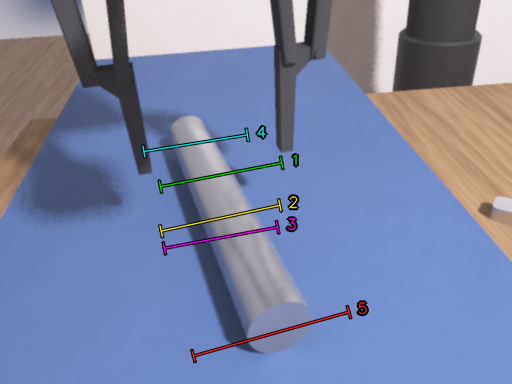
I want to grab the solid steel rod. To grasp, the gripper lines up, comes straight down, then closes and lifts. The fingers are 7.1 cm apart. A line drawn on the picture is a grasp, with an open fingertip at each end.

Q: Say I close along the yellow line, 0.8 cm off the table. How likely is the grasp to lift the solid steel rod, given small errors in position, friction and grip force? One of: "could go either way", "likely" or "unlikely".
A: likely
